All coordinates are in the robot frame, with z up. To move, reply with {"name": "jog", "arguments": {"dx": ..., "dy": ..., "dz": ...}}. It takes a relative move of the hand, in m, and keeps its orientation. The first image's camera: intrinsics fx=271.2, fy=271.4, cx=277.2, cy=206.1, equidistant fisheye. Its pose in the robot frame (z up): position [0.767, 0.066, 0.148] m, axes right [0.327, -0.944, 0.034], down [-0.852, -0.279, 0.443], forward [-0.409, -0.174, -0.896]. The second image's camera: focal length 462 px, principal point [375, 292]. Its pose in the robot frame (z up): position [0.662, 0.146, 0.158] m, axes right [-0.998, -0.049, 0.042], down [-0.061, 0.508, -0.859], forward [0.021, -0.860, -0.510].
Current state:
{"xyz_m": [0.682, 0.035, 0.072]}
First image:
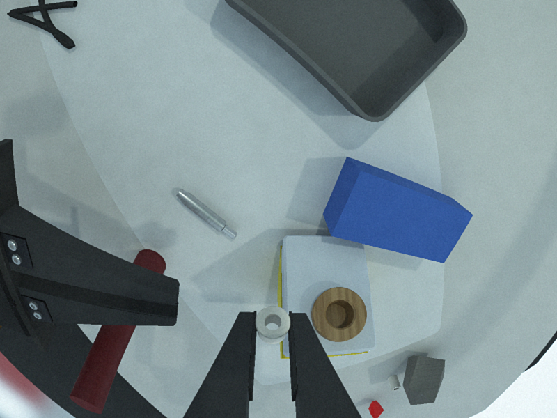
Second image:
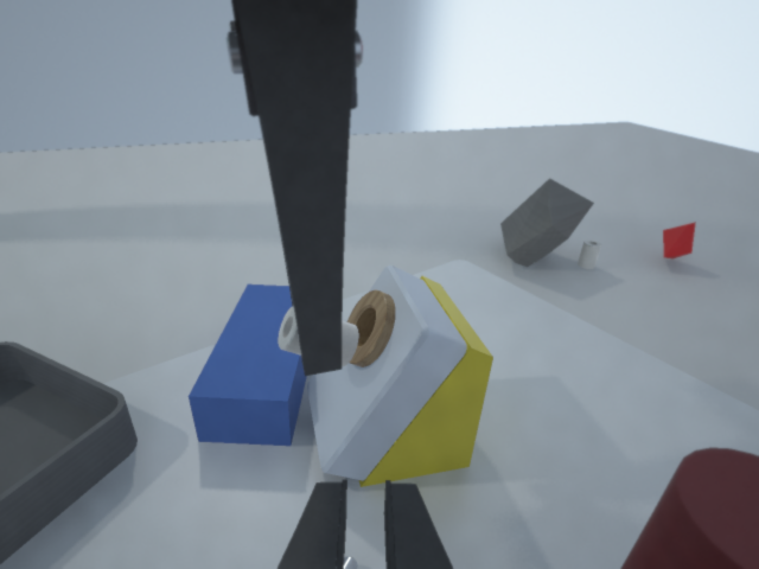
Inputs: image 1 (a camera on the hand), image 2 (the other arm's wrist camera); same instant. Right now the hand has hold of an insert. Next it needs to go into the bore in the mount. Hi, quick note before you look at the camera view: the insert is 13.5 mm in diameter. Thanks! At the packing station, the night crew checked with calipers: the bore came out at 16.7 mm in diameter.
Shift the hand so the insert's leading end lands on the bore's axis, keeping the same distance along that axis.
{"name": "jog", "arguments": {"dx": 0.017, "dy": -0.036, "dz": -0.010}}
